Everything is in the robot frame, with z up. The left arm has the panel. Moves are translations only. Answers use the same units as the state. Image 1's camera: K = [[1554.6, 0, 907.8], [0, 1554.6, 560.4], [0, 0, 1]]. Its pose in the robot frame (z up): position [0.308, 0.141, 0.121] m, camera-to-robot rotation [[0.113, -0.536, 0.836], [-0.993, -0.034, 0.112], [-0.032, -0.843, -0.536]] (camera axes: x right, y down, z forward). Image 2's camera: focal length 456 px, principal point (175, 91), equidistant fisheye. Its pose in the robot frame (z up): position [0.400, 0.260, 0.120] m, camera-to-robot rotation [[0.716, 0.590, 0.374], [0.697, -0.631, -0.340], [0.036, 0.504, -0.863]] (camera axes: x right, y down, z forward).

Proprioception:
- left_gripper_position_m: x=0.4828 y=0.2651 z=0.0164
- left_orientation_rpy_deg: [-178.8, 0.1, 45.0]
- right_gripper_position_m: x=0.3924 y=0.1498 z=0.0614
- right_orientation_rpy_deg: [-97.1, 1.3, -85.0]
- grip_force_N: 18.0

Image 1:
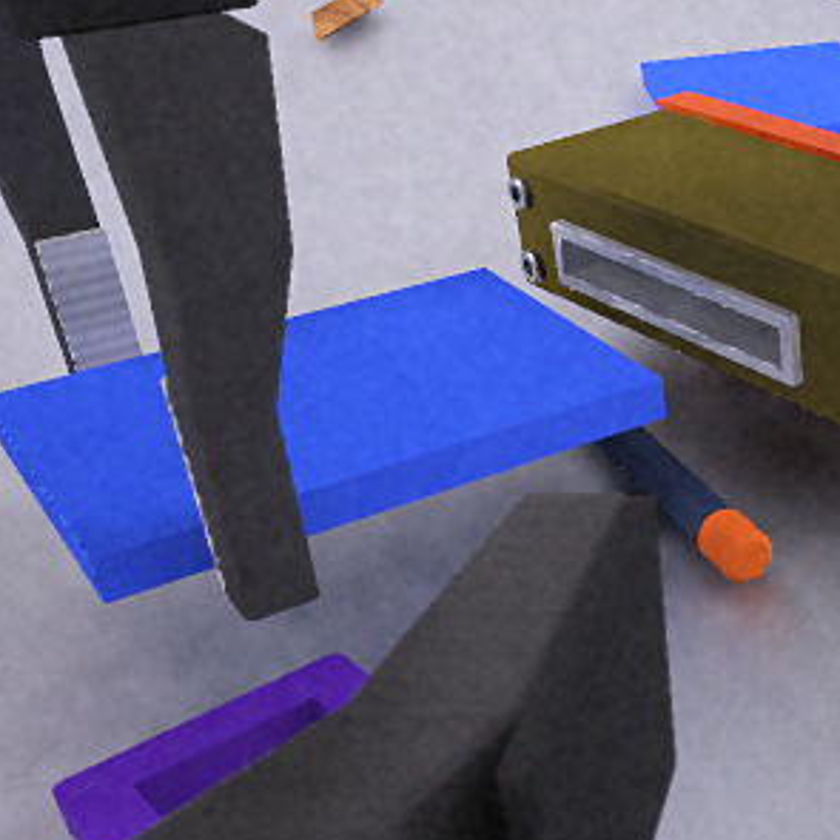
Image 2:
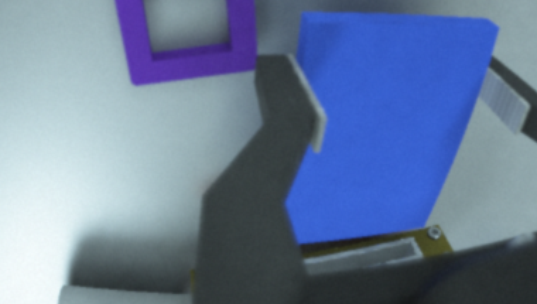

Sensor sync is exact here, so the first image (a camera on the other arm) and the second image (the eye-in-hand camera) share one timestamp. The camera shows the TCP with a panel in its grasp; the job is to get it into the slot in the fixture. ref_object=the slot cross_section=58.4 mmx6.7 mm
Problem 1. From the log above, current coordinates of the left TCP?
x=0.4828 y=0.2651 z=0.0164

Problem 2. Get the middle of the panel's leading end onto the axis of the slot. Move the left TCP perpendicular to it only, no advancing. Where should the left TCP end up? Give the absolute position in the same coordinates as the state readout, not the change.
x=0.4829 y=0.2652 z=0.0166
